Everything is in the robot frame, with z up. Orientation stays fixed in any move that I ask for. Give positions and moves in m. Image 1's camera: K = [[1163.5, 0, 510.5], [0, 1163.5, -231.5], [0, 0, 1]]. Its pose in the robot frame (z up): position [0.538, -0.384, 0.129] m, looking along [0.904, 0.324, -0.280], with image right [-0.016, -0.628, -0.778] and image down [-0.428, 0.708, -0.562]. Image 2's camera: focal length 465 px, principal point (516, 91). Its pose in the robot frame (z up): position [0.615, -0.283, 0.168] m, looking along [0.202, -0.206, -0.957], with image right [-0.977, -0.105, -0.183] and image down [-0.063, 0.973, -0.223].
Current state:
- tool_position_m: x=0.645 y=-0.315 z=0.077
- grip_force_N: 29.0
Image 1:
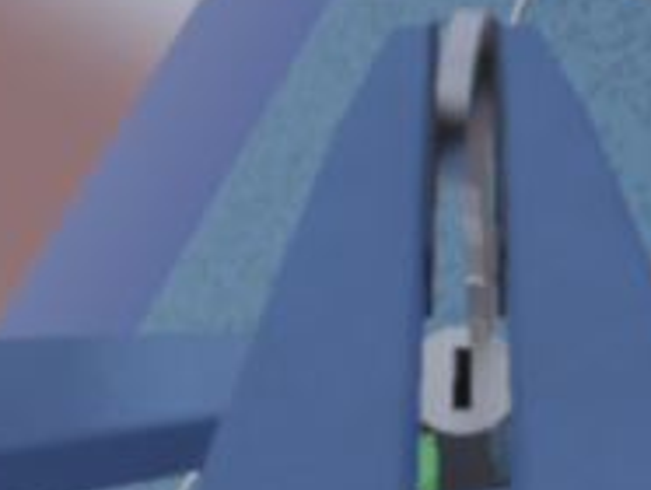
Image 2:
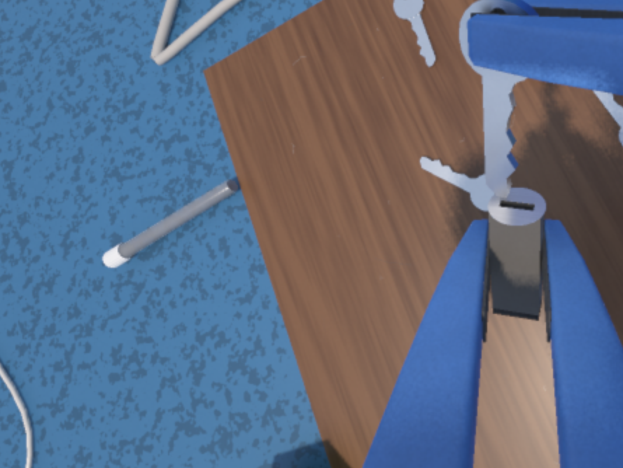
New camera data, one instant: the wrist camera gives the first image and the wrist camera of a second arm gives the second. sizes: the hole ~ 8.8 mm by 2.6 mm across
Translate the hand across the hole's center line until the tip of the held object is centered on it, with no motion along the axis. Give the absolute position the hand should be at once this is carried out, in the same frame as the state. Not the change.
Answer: x=0.641 y=-0.313 z=0.079
